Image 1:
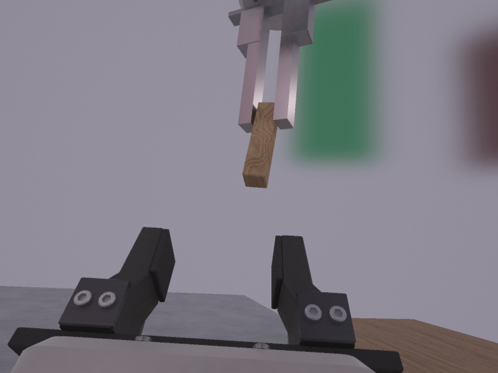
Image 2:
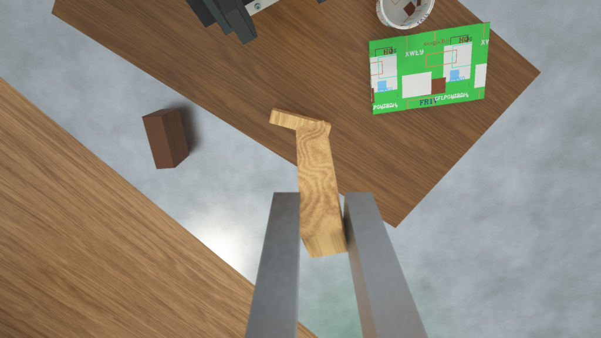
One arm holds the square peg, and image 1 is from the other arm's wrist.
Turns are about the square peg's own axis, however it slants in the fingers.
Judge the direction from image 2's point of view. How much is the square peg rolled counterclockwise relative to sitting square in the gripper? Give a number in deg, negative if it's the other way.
14
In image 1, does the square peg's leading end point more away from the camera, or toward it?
Toward
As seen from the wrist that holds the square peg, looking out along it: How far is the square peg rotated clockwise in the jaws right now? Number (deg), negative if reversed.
-14
